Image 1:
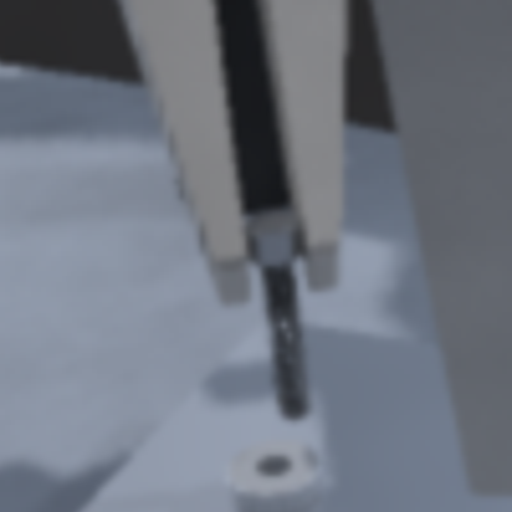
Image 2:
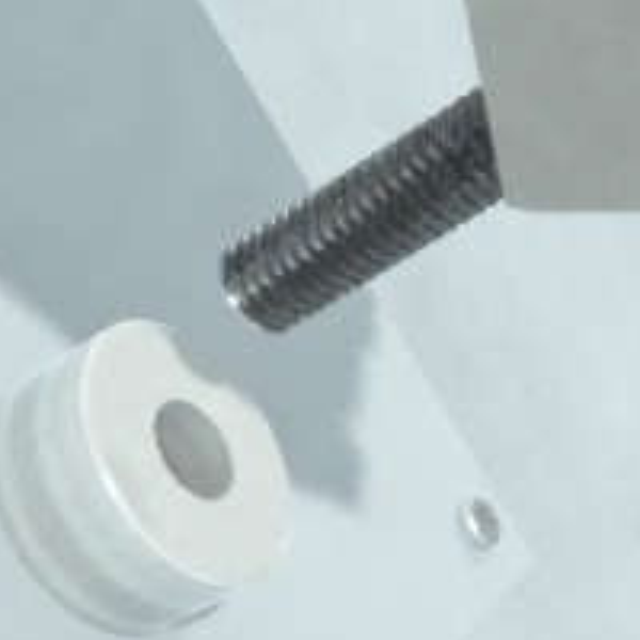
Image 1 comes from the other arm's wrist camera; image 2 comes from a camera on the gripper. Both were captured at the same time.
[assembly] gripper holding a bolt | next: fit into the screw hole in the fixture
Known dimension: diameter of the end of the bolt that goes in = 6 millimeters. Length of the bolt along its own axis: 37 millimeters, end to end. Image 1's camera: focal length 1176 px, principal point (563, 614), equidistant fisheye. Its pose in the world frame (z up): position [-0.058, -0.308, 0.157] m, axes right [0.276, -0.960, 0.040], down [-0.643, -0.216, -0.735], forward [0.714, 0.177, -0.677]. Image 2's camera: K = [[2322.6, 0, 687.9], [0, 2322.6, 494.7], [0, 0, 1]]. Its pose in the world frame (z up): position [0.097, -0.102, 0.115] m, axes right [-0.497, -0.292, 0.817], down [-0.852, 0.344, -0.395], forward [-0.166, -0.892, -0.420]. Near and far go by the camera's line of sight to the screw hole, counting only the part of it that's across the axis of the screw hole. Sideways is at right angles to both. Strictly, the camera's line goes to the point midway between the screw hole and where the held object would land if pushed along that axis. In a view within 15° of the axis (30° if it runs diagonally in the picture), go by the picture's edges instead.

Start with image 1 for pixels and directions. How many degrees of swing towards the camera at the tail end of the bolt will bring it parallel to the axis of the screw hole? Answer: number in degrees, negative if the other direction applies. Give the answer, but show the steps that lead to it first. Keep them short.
If it were straight, the bolt would be seen about 58° from end-on
It's seen about 60° from end-on
Its tail end leans 60 - 58 = 2° away from the camera, so its tip points towards the camera
Final answer: 2
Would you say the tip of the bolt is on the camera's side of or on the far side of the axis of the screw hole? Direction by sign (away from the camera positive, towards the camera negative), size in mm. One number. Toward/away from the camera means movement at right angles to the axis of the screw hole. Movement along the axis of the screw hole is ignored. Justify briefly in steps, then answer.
Image 1: tip at (295, 413), screw hole at (274, 465)
Image 2: tip at (253, 292), screw hole at (194, 449)
Let g be the gap along the axis, d the offset away from image 1's camera, and s the offset to the right in image 1
s ≈ 5.0 mm
In image 1 it looks 8.8 mm out along the axis: 0.82 g + 0.57 d - 0.01 s = 8.8
In image 2 it looks 7.4 mm out along the axis: 0.82 g - 0.32 d + 0.48 s = 7.4
Solving: g = 7.8 mm, d = 4.3 mm
Final answer: 4.3
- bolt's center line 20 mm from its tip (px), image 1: (282, 313)
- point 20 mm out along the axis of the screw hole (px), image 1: (262, 370)
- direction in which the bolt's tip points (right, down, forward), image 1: [-0.01, 0.76, 0.65]
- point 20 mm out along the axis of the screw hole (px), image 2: (458, 303)
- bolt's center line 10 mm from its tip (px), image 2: (379, 212)
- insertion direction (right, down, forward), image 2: [-0.82, 0.39, 0.42]
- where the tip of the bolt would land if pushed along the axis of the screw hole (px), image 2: (156, 348)
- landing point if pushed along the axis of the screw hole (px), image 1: (299, 448)
